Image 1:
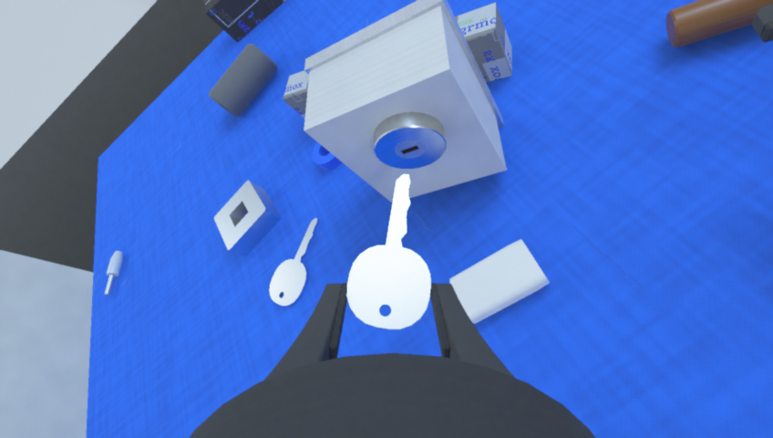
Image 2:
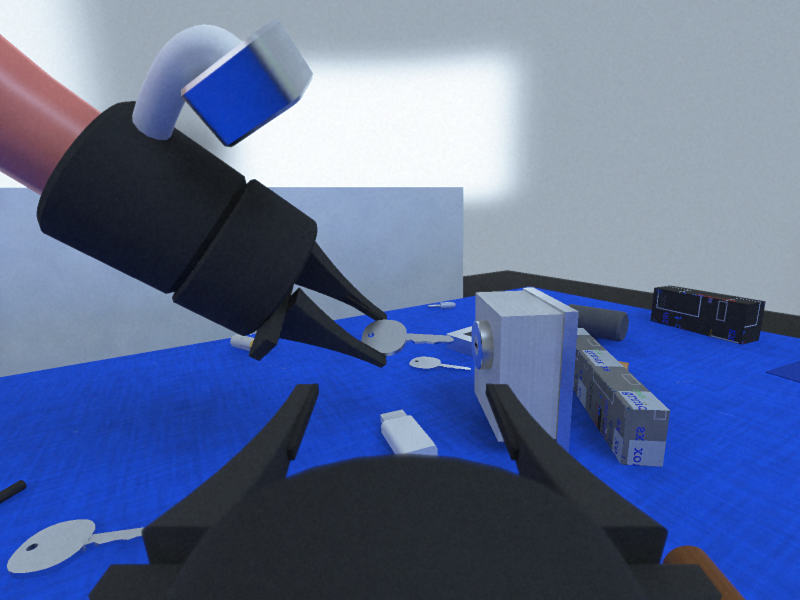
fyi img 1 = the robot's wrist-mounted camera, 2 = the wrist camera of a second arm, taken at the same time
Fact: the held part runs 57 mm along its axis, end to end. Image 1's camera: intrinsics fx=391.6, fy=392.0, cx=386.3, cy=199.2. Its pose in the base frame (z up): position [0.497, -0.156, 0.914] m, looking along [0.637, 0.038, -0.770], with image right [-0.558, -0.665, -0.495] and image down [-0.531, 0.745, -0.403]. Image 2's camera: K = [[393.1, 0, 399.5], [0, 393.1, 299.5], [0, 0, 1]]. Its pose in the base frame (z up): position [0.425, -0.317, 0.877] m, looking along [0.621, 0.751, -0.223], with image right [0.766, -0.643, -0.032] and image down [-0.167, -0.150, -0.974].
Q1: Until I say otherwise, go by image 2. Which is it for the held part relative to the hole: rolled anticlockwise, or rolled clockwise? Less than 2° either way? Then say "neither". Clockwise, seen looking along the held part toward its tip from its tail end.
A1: clockwise

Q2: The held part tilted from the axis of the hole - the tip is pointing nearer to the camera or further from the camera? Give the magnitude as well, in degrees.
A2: 10° nearer

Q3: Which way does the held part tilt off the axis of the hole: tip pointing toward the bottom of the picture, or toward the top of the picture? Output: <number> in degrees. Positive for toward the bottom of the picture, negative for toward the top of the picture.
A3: 5

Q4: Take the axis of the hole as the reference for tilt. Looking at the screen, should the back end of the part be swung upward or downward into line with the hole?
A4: downward

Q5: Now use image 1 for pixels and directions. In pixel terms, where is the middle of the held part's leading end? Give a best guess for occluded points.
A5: (406, 175)

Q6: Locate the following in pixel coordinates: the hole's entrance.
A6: (410, 149)

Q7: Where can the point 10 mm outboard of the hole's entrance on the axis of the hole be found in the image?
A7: (411, 170)

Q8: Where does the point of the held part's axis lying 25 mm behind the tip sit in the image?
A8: (396, 236)

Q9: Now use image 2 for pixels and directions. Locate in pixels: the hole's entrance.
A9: (476, 345)

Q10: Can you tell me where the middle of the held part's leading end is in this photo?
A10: (453, 340)

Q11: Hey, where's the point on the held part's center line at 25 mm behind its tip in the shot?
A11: (412, 338)

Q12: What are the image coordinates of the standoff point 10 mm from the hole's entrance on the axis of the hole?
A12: (459, 345)

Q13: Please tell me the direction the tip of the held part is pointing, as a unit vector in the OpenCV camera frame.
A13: [0.99, 0.04, -0.15]

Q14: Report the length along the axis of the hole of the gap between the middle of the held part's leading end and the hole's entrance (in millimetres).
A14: 13.6

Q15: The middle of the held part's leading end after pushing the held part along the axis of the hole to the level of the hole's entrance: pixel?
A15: (475, 339)

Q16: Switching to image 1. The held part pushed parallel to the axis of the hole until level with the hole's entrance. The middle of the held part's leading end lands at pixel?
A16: (404, 146)

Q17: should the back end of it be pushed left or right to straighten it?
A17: right

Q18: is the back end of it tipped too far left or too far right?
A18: left

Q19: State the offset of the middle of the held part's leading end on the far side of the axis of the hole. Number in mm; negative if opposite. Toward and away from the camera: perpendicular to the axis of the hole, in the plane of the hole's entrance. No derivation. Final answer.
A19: -2.2

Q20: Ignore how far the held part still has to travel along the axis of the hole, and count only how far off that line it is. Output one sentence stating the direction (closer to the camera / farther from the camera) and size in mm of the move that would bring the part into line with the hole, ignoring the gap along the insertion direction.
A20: Move it 2.2 mm farther from the camera.
